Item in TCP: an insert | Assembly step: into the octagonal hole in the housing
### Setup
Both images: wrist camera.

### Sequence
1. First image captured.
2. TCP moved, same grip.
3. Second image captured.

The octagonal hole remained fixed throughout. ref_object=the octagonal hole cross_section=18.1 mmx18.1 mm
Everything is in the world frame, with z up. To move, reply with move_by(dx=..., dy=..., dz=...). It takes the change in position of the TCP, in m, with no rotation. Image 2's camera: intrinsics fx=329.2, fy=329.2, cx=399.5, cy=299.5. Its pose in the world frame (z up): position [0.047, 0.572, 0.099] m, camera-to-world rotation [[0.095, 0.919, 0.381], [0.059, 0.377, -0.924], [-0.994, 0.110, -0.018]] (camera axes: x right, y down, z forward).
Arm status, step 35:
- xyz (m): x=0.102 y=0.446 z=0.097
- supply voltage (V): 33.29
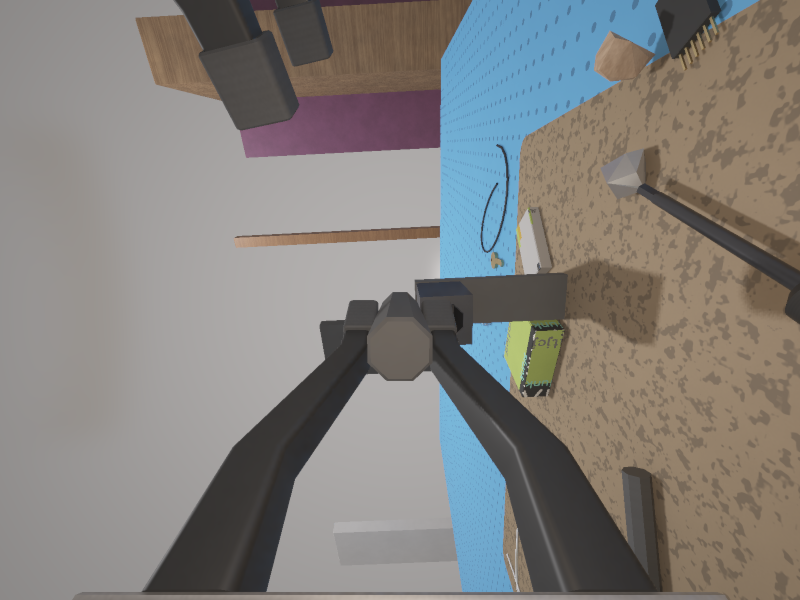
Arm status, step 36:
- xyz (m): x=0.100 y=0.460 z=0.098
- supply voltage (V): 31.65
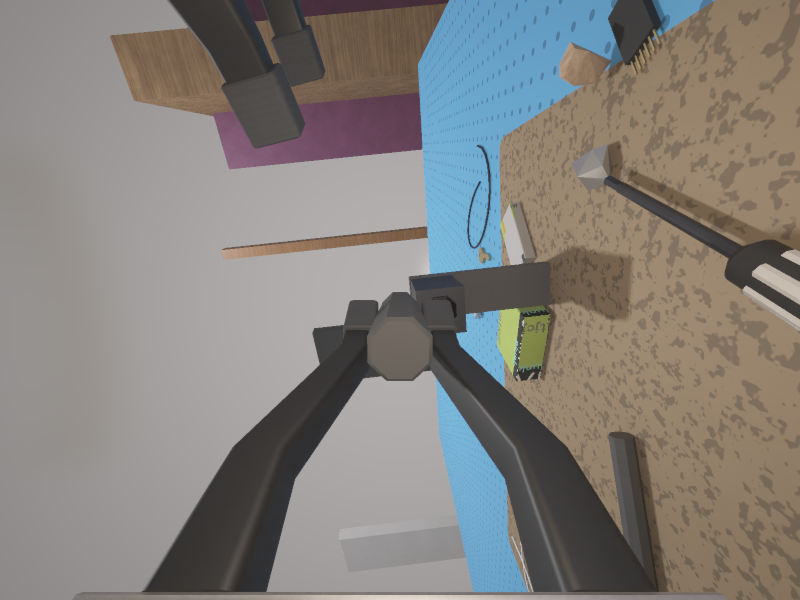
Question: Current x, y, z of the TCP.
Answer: x=0.100 y=0.460 z=0.098

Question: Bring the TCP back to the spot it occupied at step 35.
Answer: move_by(dx=0.002, dy=-0.014, dz=-0.001)

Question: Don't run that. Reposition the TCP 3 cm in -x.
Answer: move_by(dx=-0.030, dy=0.000, dz=0.000)
